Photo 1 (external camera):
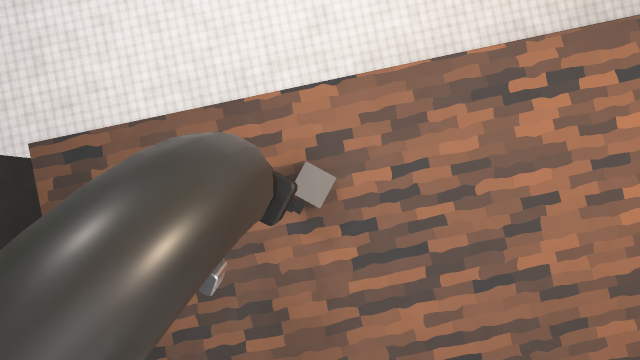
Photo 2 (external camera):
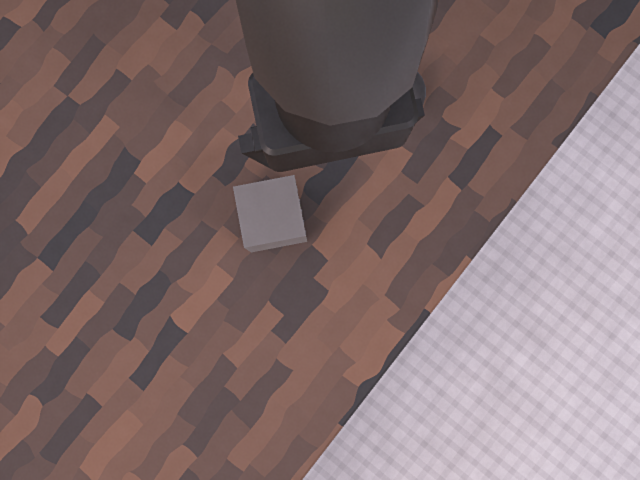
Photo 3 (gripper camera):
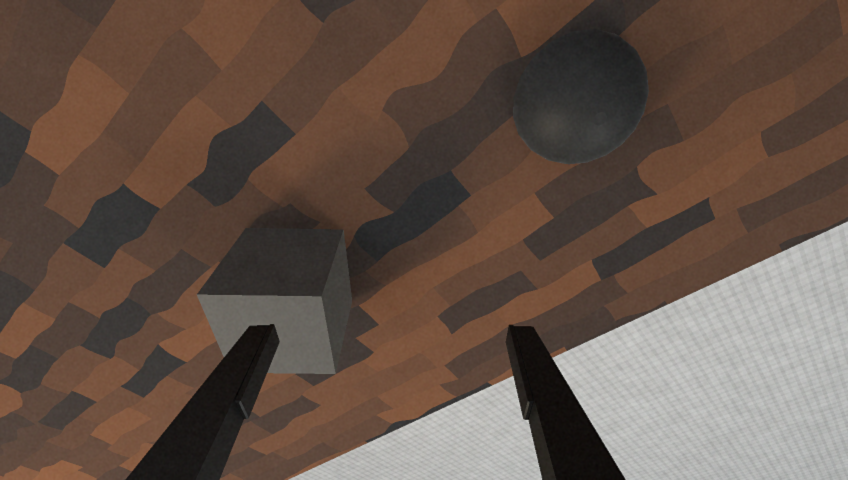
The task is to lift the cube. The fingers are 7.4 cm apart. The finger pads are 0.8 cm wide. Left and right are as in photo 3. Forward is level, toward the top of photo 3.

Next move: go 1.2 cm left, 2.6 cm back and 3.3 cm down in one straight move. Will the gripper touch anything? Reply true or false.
true
